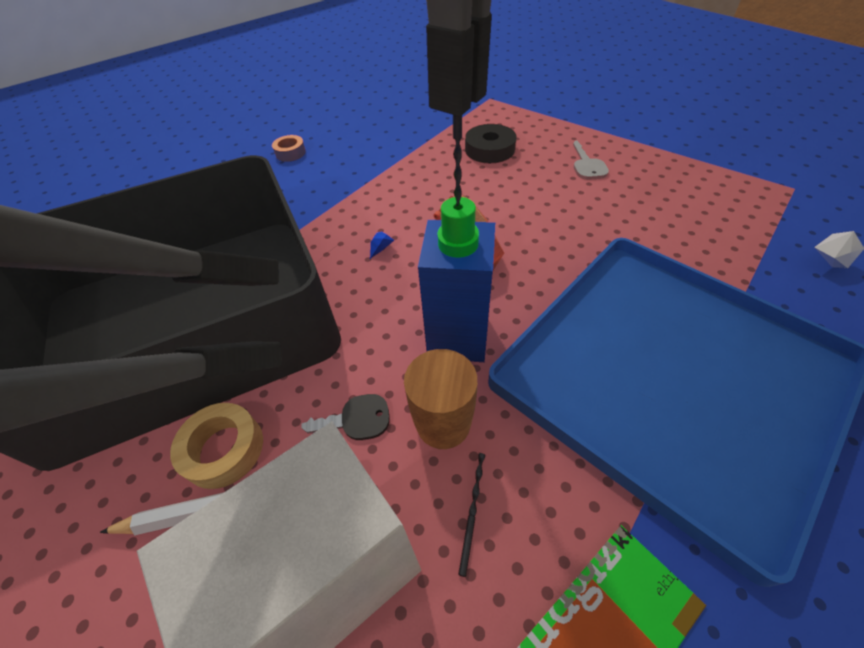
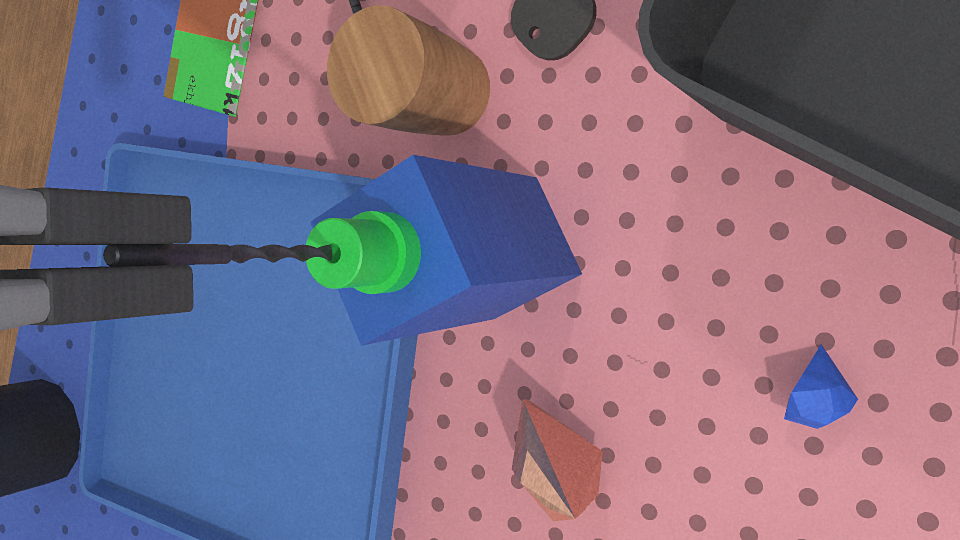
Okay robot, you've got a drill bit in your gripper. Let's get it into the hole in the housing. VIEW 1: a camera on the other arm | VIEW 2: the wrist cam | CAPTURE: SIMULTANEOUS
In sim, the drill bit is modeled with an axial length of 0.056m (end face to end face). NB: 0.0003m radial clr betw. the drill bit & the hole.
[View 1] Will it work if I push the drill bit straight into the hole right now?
Yes. It's lined up and straight, so slide it straight in.
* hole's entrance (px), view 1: (458, 206)
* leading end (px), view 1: (457, 204)
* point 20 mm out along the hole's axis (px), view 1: (458, 166)
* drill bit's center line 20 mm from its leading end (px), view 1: (457, 163)
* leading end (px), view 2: (329, 253)
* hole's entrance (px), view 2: (332, 253)
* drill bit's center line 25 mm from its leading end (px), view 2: (249, 253)
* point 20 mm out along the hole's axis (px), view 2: (270, 254)
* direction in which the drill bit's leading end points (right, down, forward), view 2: [0.45, -0.03, 0.89]
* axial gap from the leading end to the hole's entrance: 0.0012 m
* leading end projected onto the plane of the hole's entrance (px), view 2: (332, 253)
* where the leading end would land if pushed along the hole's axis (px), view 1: (457, 206)
